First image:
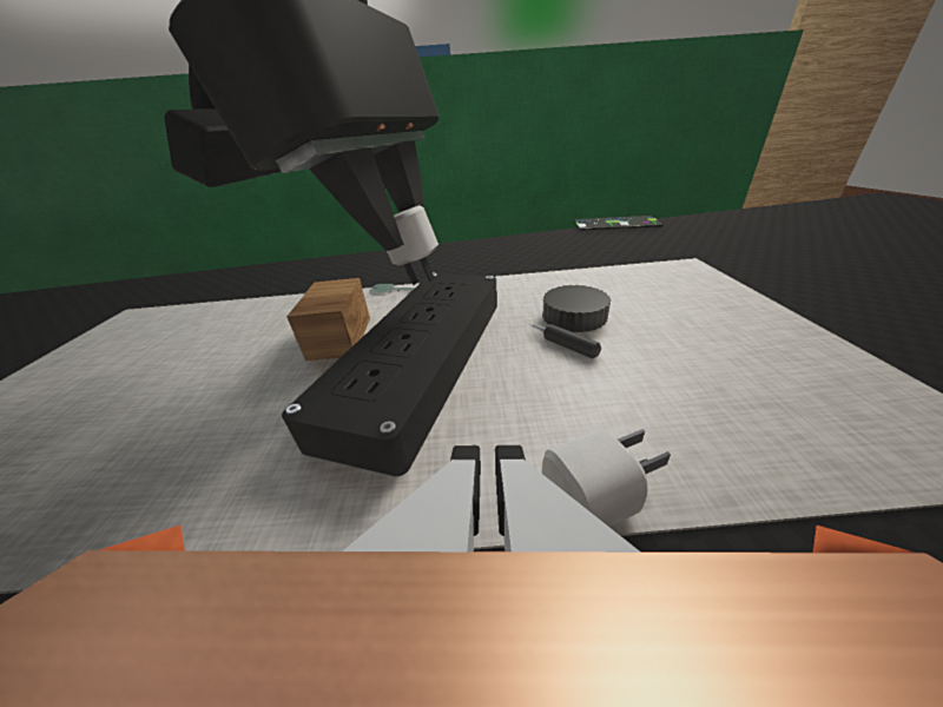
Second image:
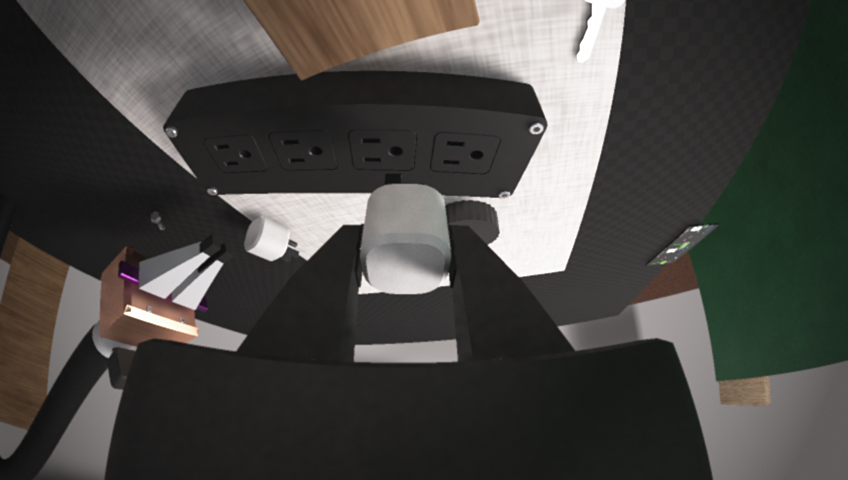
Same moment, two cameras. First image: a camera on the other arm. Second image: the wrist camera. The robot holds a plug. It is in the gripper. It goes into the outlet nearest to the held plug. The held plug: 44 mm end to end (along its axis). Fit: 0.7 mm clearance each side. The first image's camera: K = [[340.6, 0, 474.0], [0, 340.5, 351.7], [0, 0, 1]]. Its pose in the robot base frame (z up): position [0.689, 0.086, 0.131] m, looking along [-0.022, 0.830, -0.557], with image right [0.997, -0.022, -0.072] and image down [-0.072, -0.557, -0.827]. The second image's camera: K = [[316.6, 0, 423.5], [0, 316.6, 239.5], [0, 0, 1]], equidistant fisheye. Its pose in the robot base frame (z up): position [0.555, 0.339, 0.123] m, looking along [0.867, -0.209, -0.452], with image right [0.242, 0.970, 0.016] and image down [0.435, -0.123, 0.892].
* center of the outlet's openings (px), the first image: (425,313)
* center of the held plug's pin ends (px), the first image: (426,278)
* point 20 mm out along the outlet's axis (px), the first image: (421,286)
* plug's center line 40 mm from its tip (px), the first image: (400,220)
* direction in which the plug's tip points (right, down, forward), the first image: [0.34, 0.82, 0.45]
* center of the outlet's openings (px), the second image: (382,151)
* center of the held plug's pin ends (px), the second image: (406,187)
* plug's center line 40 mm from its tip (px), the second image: (405,262)
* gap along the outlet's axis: 20 mm
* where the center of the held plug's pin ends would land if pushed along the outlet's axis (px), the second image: (406,150)
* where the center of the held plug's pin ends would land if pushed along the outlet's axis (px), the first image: (431,306)
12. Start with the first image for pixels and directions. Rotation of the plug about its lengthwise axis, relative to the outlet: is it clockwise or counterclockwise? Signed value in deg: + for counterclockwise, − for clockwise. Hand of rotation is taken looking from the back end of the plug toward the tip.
1
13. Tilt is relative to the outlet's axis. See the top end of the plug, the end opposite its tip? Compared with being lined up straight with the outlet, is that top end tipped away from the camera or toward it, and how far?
Away from the camera, 8 degrees.
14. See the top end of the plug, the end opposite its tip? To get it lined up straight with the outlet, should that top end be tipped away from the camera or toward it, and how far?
Toward the camera, 8 degrees.
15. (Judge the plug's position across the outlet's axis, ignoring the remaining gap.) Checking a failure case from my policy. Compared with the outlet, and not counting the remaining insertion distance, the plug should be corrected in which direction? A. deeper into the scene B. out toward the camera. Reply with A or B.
B
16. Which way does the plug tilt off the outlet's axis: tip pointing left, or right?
right
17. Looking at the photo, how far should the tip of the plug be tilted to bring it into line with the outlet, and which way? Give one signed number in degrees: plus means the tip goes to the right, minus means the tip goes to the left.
-15°
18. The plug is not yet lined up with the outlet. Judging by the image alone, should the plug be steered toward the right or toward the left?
Toward the left
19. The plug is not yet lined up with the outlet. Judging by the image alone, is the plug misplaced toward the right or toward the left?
Toward the right
